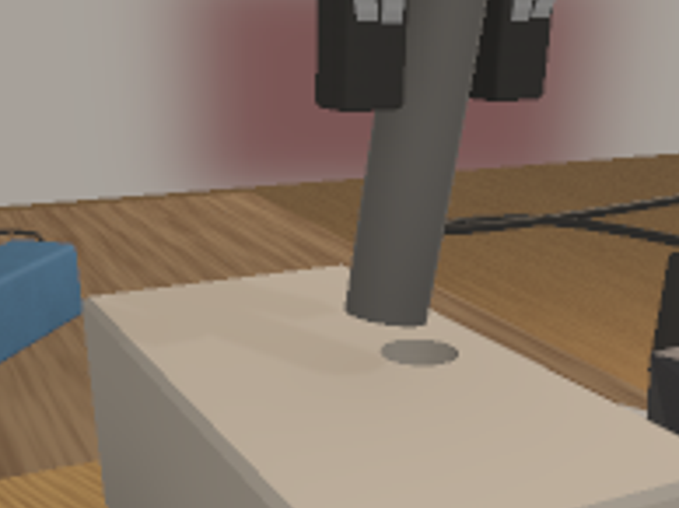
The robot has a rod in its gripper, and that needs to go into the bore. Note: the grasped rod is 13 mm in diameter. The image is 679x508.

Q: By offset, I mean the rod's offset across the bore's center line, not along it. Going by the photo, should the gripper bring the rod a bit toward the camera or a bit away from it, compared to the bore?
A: A bit away from the camera, 10 mm.
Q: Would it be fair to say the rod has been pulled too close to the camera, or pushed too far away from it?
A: pulled
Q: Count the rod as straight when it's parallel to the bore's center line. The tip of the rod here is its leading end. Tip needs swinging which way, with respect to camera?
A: Away from the camera.
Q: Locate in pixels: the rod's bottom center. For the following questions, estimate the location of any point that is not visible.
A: [385, 315]
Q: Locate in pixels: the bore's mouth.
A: [418, 351]
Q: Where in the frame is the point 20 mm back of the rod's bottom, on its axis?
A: [408, 182]
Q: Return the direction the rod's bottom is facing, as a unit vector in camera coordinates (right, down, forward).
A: [-0.14, 0.91, 0.40]
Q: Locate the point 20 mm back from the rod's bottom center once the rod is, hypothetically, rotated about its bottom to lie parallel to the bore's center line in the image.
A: [390, 182]
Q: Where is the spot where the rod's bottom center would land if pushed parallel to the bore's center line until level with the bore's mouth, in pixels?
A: [383, 370]
